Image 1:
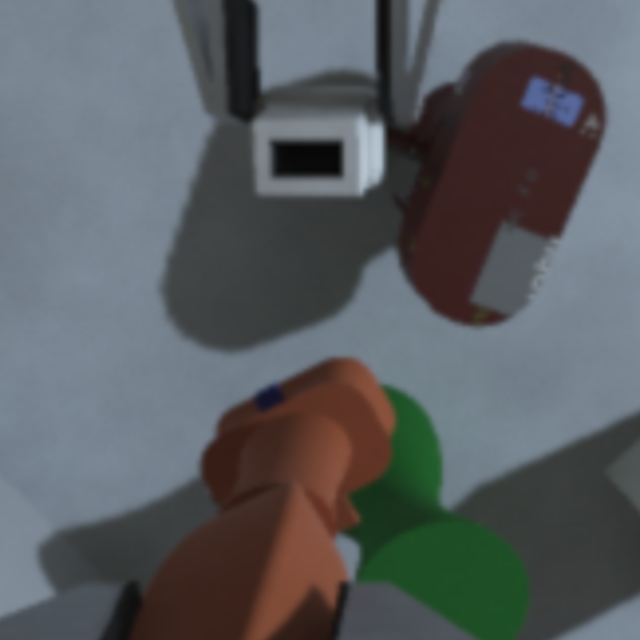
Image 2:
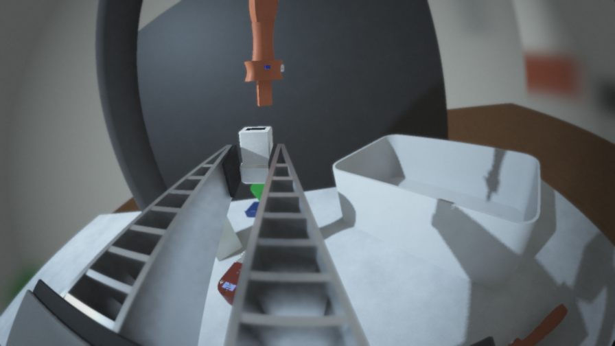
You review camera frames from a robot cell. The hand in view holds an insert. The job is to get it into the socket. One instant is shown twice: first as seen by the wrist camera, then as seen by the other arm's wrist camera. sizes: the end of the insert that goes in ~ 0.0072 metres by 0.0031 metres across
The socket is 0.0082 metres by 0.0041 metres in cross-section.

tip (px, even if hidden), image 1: (315, 393)
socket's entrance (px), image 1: (307, 158)
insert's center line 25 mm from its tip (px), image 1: (294, 462)
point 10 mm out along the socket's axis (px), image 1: (298, 172)
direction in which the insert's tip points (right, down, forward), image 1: [0.00, -0.40, 0.92]
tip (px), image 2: (265, 105)
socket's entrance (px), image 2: (255, 128)
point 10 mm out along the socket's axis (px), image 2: (254, 106)
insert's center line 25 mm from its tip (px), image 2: (263, 59)
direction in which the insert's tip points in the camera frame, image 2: [0.00, 0.91, 0.42]
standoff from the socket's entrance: 7.0 mm
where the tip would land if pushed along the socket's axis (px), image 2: (265, 117)
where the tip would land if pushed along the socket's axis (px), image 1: (319, 376)
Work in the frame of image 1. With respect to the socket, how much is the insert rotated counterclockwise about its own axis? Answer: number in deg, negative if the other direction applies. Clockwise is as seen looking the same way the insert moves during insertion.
+27
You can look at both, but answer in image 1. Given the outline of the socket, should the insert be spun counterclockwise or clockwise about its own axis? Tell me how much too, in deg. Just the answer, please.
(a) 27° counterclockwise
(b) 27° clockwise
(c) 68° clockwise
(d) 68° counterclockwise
b
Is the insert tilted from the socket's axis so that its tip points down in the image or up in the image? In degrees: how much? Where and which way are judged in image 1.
1° down
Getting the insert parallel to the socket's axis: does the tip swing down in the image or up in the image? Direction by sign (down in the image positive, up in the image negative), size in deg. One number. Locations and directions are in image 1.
-1
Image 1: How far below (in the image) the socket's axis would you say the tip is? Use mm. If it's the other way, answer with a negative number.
+26.5
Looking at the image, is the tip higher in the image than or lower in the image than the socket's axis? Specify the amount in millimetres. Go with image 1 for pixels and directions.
26.5 mm lower
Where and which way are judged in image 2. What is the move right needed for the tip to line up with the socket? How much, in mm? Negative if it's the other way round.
-5.0
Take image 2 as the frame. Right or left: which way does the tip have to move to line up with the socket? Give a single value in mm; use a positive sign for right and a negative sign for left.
-5.0
